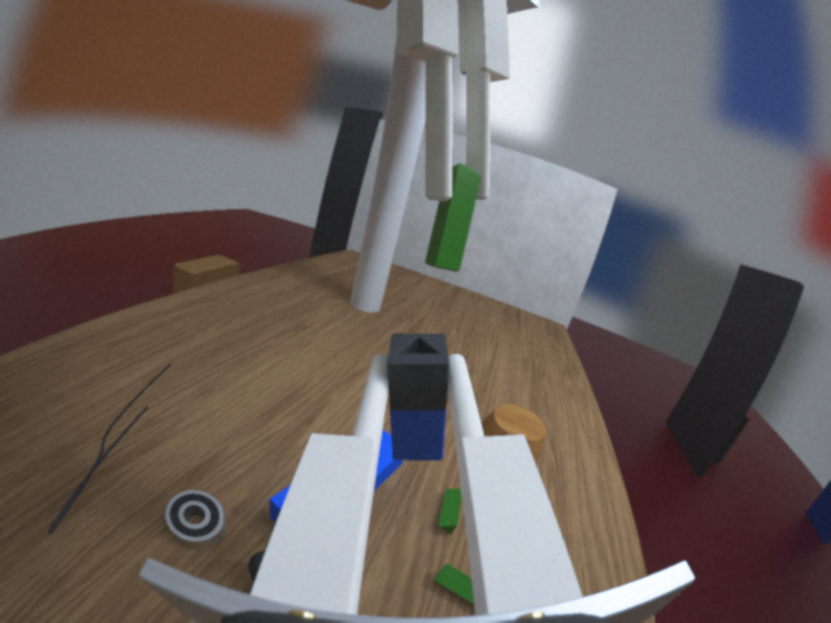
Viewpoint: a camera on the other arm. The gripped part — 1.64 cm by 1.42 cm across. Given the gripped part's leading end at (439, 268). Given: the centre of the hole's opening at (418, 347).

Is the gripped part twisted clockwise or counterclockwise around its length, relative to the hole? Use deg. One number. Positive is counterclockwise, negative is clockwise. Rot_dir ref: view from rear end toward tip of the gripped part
44

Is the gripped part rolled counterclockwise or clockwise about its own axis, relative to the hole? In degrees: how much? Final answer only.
Counterclockwise, 44°

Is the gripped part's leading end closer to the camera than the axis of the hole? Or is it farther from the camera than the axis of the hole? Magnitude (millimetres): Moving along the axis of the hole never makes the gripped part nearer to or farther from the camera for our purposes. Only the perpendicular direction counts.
Farther, 13.0 mm

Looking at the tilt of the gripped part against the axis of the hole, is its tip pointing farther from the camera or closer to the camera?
Closer

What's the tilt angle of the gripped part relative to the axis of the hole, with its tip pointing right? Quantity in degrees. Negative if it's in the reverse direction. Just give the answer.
-12

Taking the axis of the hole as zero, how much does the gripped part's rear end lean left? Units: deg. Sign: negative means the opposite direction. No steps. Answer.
-12
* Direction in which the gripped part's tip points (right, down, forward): [-0.22, 0.96, 0.17]
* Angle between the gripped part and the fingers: 17°
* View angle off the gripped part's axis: 88°
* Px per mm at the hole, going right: 2.3
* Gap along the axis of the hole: 31.9 mm
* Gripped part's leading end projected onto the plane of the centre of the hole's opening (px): (437, 334)
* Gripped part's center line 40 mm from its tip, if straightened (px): (441, 174)
